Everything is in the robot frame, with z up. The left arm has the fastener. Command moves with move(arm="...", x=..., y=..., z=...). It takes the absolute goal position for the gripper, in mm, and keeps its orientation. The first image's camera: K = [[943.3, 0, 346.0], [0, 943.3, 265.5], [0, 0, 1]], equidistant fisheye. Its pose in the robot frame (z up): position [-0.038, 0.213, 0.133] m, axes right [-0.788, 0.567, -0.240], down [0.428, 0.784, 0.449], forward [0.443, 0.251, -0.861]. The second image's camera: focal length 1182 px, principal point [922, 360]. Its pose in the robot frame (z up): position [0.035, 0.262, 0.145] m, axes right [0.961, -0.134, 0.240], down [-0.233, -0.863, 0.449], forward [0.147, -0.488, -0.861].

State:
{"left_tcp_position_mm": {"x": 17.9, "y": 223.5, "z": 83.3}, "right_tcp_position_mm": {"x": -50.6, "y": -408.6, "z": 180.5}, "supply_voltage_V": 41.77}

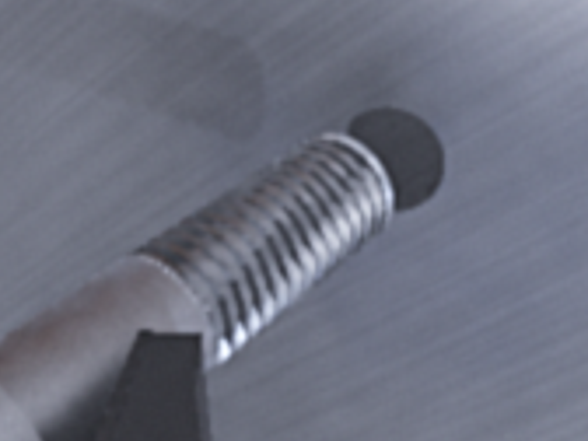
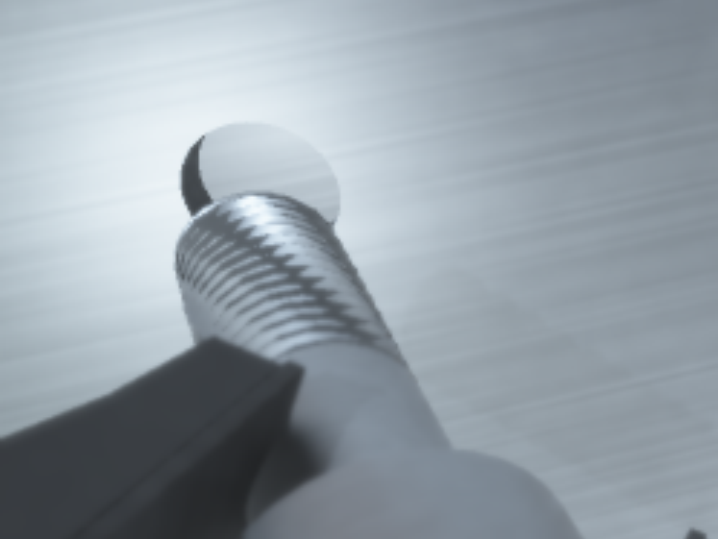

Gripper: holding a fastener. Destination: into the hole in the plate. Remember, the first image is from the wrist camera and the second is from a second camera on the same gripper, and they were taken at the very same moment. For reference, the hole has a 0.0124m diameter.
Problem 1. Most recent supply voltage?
41.77 V
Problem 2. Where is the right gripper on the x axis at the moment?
-50.6
